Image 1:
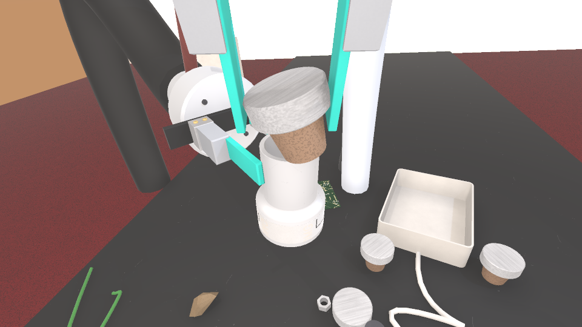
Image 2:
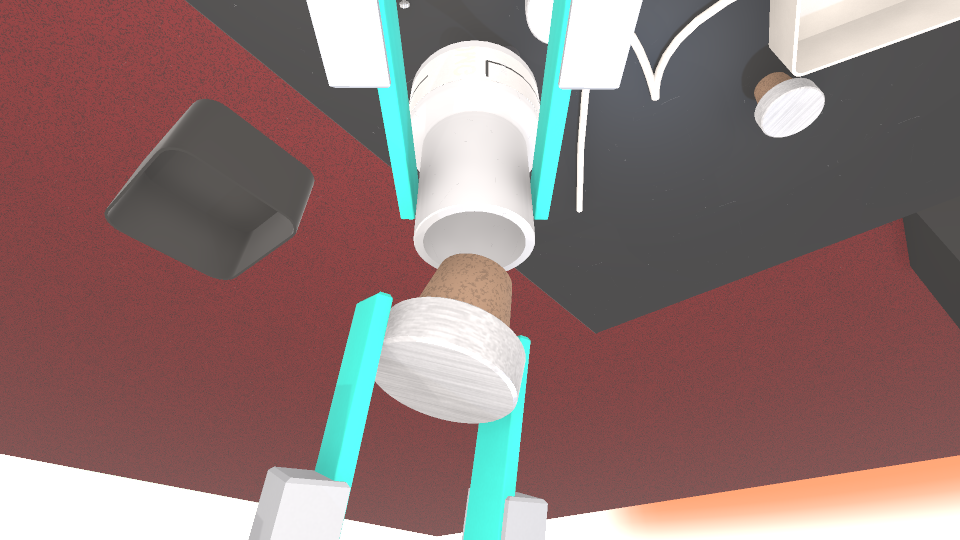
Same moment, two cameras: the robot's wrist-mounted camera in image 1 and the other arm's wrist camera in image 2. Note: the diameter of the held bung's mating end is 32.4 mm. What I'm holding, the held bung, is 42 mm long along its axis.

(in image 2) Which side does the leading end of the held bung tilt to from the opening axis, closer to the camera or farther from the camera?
Farther
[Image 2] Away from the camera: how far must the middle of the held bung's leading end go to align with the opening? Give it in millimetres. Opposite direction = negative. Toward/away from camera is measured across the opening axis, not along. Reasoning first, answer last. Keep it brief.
Image 2: leading end at [474, 281], opening at [474, 244]
Image 1: leading end at [304, 149], opening at [289, 143]
Let g be the gap along the axis, d the offset away from image 2's camera, and s the offset to the right in image 2
s ≈ 0.1 mm
In image 2 it looks 12.6 mm out along the axis: 0.8 g + 0.59 d = 12.6
In image 1 it looks -3.6 mm out along the axis: 0.84 g - 0.44 d + 0.31 s = -3.6
Solving: g = 4.0 mm, d = 15.9 mm
=> -15.9
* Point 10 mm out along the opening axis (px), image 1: [289, 130]
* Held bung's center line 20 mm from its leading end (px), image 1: [294, 121]
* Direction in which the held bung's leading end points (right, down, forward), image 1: [0.31, 0.75, 0.58]
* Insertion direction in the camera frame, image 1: [0.01, 0.80, 0.60]
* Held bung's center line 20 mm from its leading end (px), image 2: [459, 326]
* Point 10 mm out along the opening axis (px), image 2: [474, 270]
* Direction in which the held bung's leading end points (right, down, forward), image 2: [0.24, -0.71, 0.66]
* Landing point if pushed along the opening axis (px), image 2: [474, 271]
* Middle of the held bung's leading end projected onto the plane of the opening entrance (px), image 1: [304, 154]
